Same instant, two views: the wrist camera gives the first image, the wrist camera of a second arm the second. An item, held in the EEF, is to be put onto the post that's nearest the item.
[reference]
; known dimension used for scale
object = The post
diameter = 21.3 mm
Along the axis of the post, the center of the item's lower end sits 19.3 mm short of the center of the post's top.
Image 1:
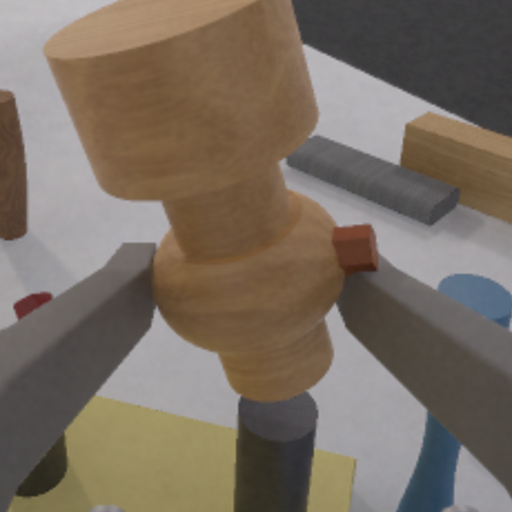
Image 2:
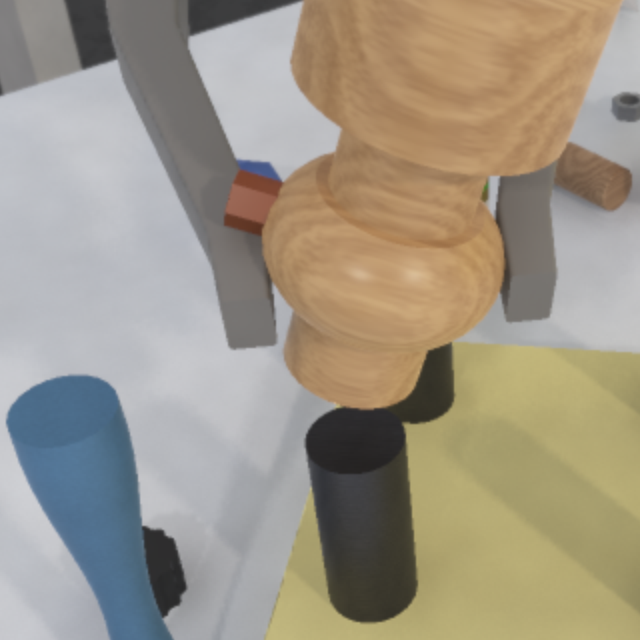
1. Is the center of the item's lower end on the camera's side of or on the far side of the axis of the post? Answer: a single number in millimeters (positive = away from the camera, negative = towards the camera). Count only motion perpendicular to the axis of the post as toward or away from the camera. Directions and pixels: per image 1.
-2.5
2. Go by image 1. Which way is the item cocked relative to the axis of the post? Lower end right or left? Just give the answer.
Right
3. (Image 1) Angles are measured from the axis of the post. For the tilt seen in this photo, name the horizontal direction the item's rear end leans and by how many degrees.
Left, 18°
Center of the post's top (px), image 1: (277, 409)
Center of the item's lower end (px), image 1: (279, 360)
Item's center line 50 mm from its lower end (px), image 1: (223, 191)
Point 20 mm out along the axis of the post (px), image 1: (282, 351)
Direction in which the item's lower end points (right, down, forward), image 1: [0.28, 0.87, 0.41]
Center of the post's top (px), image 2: (355, 438)
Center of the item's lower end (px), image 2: (351, 362)
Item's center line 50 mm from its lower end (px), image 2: (413, 157)
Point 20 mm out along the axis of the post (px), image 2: (347, 367)
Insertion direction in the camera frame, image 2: [-0.03, 0.77, 0.64]
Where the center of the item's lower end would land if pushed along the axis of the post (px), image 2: (359, 429)
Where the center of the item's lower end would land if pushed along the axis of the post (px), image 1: (274, 416)
